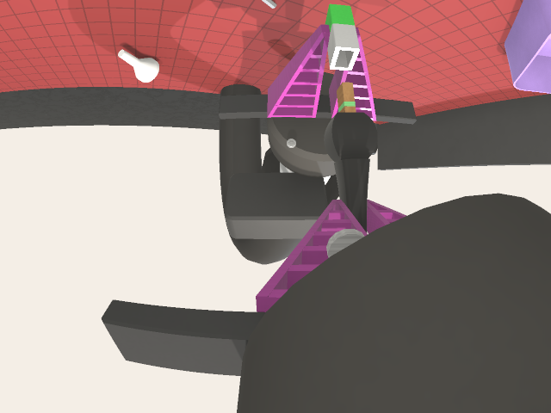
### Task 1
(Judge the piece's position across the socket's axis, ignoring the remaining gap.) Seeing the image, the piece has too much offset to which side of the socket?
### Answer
The left
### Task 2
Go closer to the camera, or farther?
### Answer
Closer.
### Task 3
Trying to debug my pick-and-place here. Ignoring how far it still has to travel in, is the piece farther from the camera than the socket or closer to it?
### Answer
Farther
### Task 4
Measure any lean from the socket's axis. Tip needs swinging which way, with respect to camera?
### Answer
Away from the camera.
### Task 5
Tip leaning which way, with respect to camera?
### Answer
Toward the camera.
